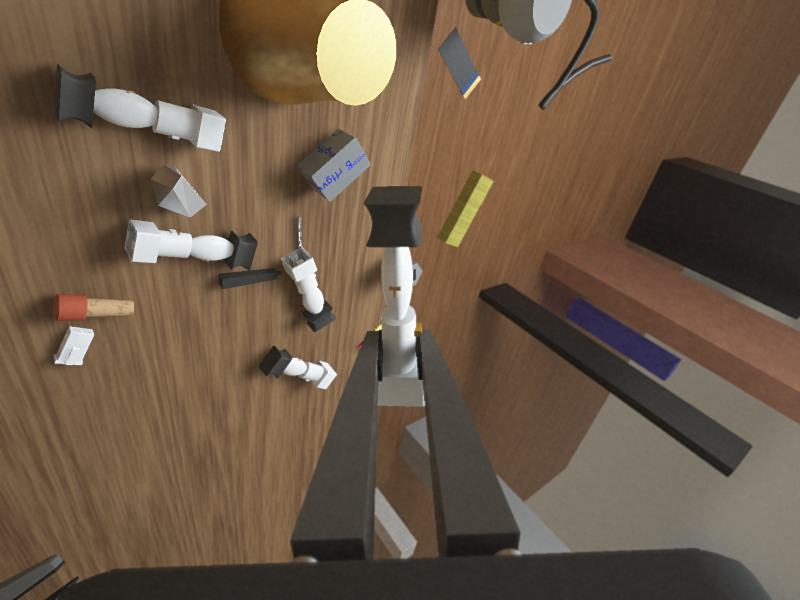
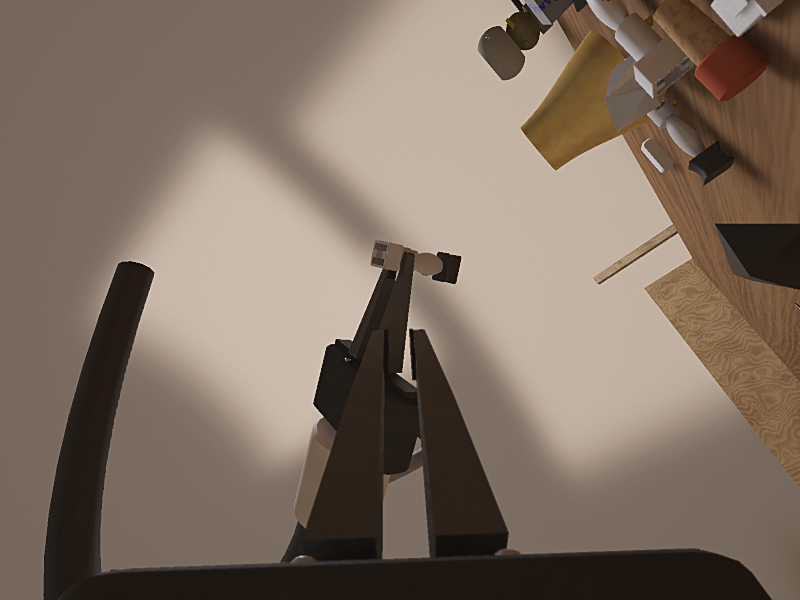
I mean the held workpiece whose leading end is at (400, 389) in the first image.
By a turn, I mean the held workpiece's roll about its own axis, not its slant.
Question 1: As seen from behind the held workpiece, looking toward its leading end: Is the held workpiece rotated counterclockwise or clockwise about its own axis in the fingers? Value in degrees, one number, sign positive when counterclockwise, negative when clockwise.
-5
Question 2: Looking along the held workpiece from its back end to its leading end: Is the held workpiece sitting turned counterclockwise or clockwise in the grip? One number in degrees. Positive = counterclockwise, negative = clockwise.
-5
